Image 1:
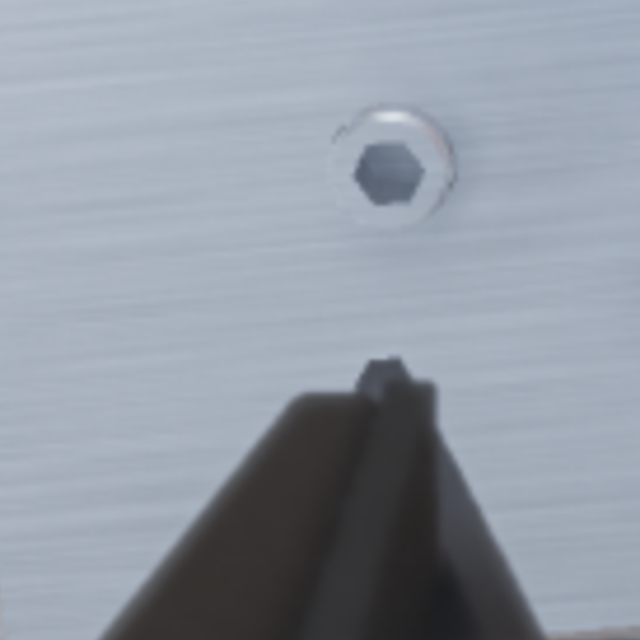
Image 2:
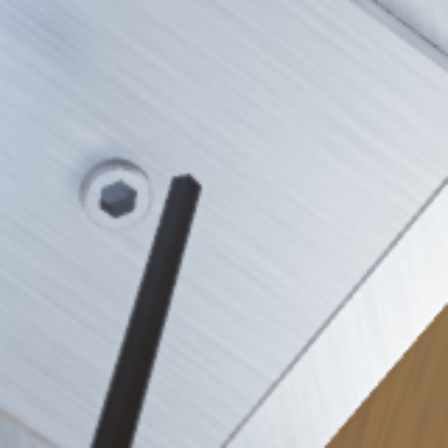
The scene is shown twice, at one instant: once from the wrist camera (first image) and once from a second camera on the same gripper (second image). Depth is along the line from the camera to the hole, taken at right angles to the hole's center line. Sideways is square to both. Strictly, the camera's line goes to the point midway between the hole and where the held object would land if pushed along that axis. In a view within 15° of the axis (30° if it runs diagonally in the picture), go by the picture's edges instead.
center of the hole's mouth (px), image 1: [388, 173]
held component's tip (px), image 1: [385, 385]
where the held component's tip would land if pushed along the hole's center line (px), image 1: [415, 299]
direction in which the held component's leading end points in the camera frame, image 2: [0.27, -0.29, 0.92]
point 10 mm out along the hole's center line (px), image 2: [134, 240]
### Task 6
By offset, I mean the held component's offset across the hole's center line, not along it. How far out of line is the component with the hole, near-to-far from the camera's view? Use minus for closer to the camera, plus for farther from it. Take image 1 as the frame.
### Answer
+6.2 mm
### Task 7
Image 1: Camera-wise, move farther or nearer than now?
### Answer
Nearer
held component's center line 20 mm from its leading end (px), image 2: [155, 294]
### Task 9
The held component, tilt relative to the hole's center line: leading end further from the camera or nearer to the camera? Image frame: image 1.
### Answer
further
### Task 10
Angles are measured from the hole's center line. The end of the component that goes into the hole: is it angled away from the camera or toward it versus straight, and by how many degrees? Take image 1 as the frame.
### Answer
Away from the camera, 18°
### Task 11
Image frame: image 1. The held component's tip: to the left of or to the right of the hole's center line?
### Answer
right
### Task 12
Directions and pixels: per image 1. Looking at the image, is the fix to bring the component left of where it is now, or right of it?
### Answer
The fix is to bring it left.
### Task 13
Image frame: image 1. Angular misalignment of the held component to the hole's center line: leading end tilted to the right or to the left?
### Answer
left
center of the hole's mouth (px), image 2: [118, 199]
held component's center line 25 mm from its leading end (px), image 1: [409, 443]
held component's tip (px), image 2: [185, 188]
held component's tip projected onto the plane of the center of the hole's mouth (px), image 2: [160, 138]
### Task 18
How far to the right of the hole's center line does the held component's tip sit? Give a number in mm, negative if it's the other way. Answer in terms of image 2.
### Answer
+6.1
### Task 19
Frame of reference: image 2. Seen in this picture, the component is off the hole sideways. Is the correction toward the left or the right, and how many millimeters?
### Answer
Toward the left, 6.1 mm
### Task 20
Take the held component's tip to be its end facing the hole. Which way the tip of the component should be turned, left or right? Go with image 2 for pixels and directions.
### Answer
It should be turned to the left.
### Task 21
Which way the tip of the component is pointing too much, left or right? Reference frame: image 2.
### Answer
It points too much to the right.
